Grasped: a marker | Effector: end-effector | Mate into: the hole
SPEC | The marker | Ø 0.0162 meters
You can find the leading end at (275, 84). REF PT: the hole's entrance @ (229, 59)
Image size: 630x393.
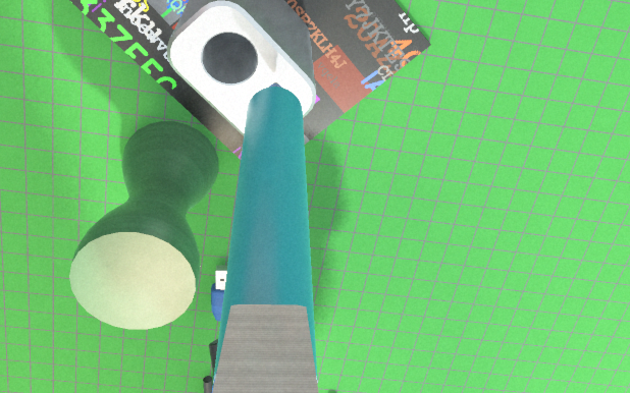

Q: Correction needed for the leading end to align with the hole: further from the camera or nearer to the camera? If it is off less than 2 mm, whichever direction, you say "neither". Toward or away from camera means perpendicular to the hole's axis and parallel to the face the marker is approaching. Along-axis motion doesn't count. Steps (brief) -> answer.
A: Leading end at (275, 84), hole at (229, 59)
Gap along the axis ≈ 3.7 mm
Pushed straight in, it lands at (275, 79)
Its miss has a component of 14.7 px further from the camera
Scale that way ≈ 2.88 px/mm
Offset = 14.7 / 2.88 = 5.1 mm
Final answer: nearer

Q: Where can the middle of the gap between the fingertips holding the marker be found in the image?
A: (267, 352)

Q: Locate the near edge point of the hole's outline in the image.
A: (232, 33)

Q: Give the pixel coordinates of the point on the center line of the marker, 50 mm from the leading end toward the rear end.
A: (273, 160)

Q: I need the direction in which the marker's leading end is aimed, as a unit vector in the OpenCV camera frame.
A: [-0.04, -0.45, 0.89]

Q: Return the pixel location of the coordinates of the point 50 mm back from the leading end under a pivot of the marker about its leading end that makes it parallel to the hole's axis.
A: (273, 159)

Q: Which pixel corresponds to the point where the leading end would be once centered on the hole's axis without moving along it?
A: (228, 63)
